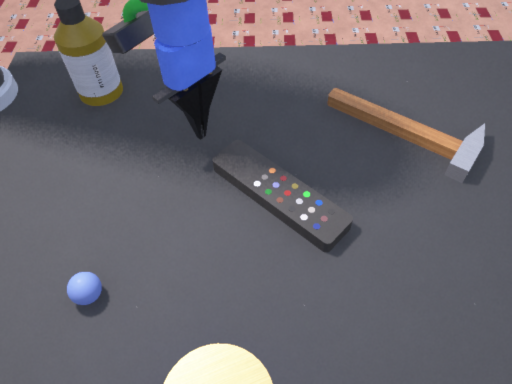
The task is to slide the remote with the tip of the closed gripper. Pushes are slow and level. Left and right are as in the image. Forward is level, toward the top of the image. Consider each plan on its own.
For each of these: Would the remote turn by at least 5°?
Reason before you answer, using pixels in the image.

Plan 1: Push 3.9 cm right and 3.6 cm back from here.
Center of mass: [278, 192]
Path: [201, 137] to [233, 159]
Looking along the push, its line passes 0.1 cm left of the center of mass.
That leaves almost no lever to turn it.
Answer: No.

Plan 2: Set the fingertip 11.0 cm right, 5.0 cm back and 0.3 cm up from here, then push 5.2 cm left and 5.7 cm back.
Center of mass: [278, 192]
Path: [297, 165] to [249, 209]
Looking along the push, its line passes 0.7 cm right of the center of mass.
Pushing on the right turns it counterclockwise.
Answer: Yes.
